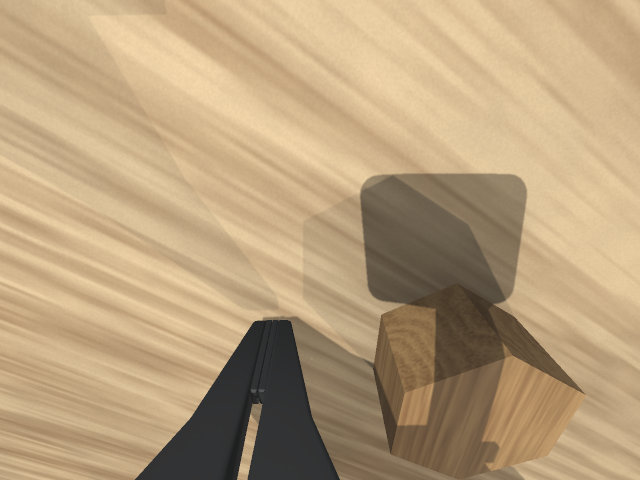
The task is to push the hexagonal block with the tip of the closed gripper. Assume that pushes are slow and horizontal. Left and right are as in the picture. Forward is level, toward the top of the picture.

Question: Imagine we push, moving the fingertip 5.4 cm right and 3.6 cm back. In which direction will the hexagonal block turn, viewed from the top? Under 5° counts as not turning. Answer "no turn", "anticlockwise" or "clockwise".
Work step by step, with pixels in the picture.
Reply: The push goes from [273, 325] to [405, 390].
In the picture, it goes mostly right.
The center of mass is at [457, 379]. Projected to the push's height, it's at [444, 353].
The push's line passes below the center of mass.
Pushing right, below the center of mass, turns it counterclockwise.
Answer: anticlockwise
